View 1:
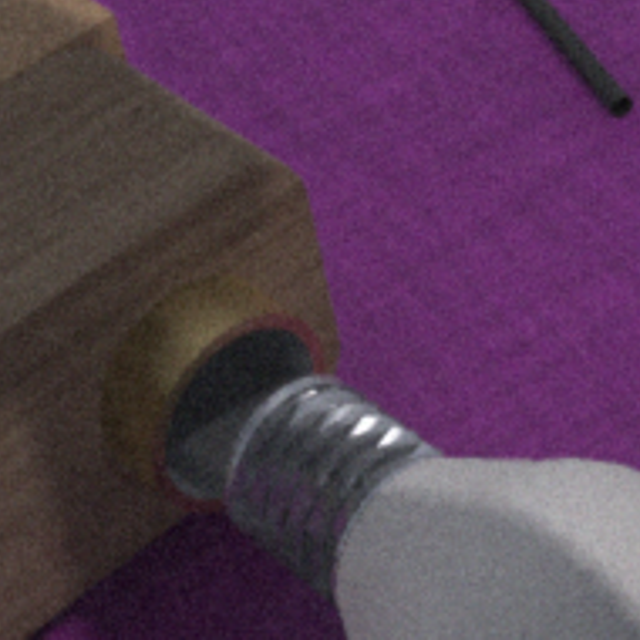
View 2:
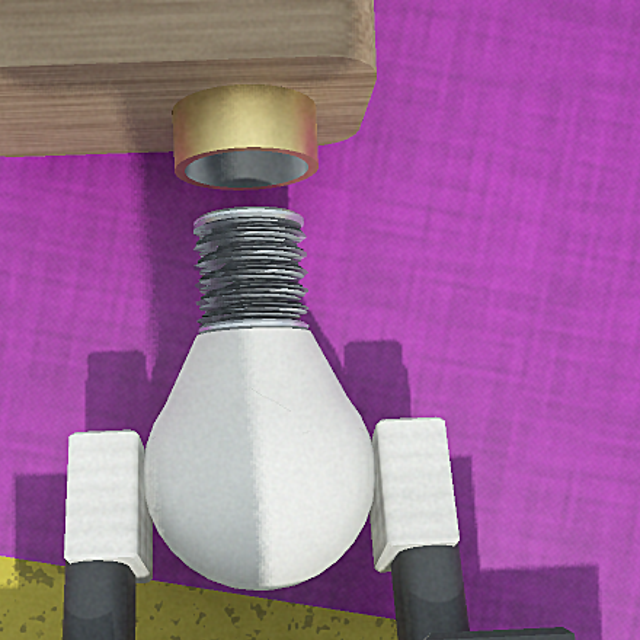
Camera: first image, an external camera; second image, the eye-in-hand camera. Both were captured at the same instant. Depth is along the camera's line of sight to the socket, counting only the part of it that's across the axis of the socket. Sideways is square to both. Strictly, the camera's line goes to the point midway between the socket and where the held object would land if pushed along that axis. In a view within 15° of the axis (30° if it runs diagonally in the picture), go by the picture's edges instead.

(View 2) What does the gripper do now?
It's lined up and straight, so slide it straight in.
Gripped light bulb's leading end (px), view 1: [288, 451]
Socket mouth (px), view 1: [241, 413]
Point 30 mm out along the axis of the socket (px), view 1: [451, 576]
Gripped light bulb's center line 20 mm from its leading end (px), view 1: [430, 561]
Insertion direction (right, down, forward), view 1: [-0.67, -0.31, 0.67]
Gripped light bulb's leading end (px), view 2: [248, 219]
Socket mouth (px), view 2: [246, 170]
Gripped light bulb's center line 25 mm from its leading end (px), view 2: [256, 388]
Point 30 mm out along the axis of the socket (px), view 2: [255, 373]
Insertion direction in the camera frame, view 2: [-0.04, -1.00, -0.01]
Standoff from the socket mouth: 7.2 mm
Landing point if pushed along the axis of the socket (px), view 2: [246, 170]
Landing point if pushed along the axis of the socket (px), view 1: [241, 414]
